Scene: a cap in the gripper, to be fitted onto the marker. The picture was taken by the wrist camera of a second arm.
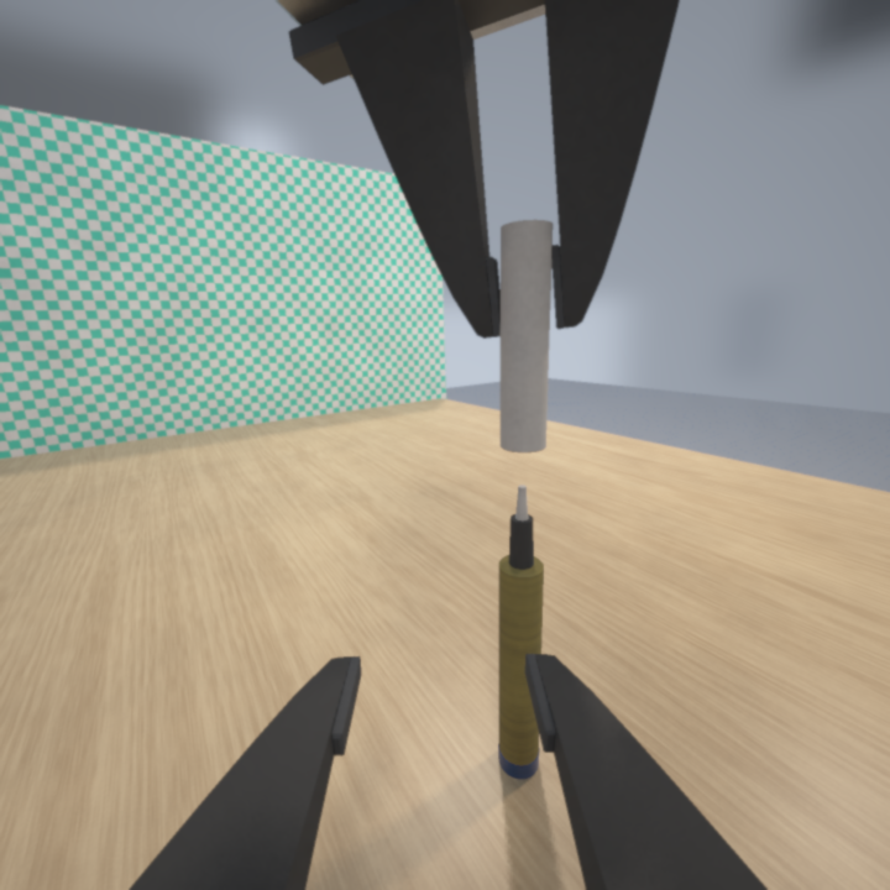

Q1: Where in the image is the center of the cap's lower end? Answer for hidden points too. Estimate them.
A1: (522, 447)
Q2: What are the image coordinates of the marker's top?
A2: (522, 486)
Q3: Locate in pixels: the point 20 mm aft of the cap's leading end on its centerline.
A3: (524, 364)
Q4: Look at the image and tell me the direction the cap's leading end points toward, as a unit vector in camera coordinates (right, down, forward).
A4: [0.03, 0.97, 0.25]
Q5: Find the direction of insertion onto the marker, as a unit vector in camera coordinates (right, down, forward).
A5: [0.03, 0.96, 0.26]
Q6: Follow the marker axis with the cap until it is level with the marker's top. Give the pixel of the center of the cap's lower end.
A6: (522, 491)
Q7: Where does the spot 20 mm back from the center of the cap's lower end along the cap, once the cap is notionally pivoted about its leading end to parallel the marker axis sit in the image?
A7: (523, 364)
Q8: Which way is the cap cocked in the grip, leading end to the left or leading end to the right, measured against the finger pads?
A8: Left
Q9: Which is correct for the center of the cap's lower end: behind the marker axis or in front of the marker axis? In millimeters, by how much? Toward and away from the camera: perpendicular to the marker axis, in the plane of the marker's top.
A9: 3.6 mm in front
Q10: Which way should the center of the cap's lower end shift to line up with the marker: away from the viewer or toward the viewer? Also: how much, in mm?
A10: 3.6 mm away
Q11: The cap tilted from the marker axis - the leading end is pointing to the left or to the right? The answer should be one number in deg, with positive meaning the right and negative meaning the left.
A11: -0.2
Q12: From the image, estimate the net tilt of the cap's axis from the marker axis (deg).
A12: 0.7
